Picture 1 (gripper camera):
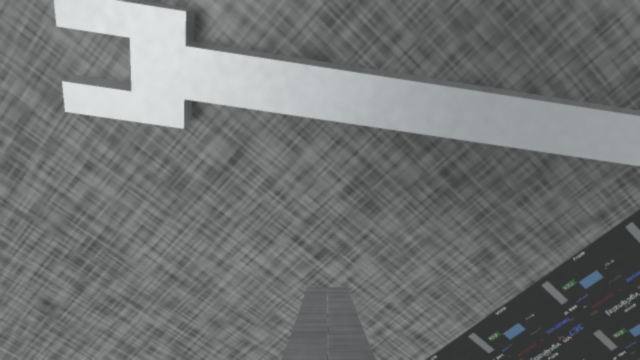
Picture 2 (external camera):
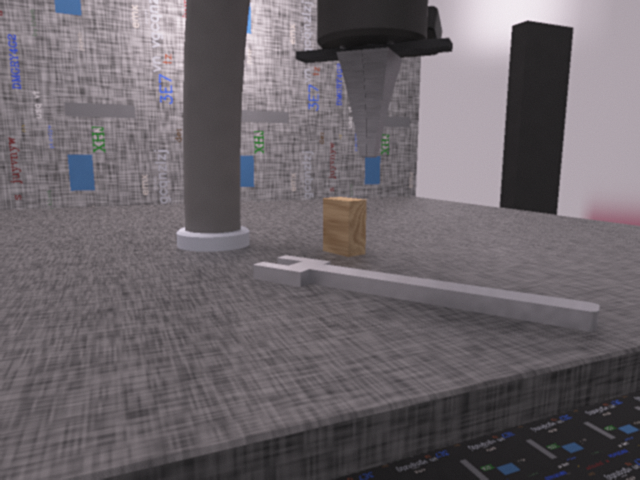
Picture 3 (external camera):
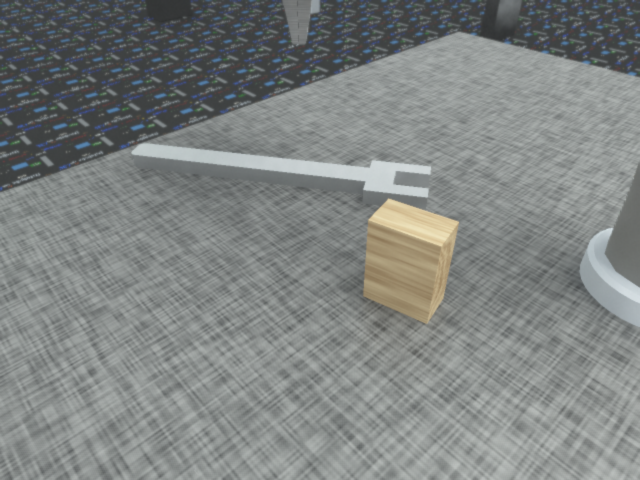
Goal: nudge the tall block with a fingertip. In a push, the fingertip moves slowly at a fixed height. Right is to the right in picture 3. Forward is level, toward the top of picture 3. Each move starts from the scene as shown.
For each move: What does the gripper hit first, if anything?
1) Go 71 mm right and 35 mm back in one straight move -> Nothing
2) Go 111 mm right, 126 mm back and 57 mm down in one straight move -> Nothing
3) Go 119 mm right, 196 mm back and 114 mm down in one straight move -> The tall block
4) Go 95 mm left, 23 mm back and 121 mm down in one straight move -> The wrench
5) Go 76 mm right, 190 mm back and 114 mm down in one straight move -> The tall block
